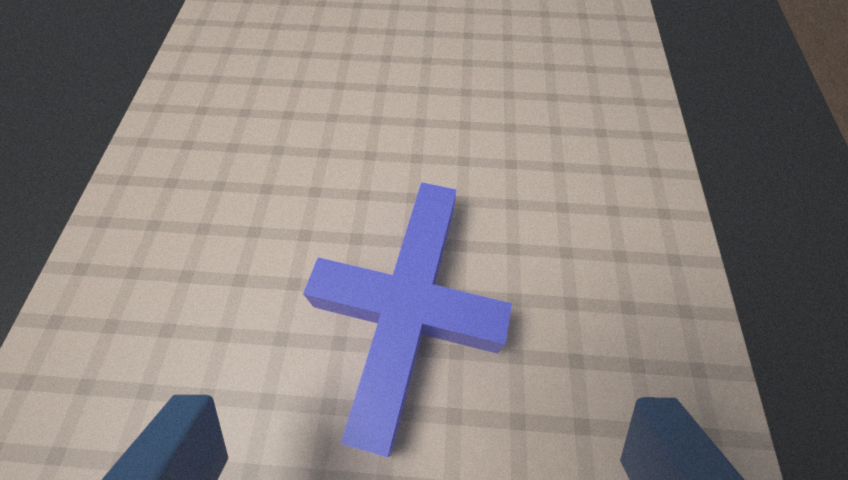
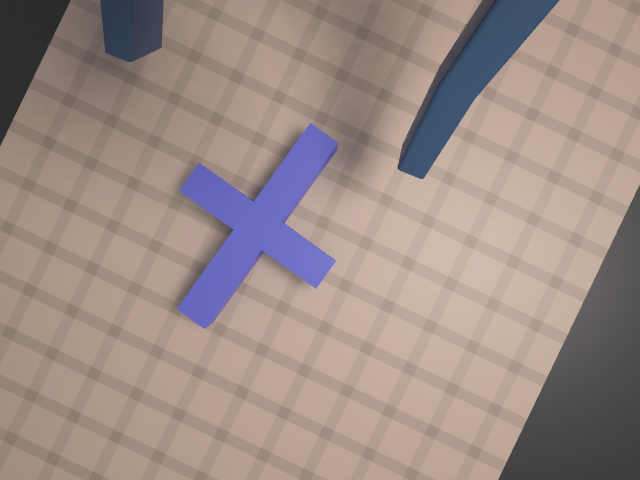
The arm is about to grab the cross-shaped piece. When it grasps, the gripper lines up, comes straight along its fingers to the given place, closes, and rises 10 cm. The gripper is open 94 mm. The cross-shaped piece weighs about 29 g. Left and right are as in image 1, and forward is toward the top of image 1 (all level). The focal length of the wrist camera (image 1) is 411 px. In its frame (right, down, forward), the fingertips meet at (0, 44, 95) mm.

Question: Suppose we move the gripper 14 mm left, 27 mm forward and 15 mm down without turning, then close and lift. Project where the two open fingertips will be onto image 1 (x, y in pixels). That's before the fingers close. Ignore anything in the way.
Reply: (214, 330) and (535, 332)

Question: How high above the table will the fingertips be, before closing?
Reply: 29 mm

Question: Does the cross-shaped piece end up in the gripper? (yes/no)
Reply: no

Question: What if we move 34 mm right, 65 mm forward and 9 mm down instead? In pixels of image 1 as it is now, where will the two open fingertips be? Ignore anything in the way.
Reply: (382, 209) and (675, 210)

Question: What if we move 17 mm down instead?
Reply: (249, 431) and (599, 434)
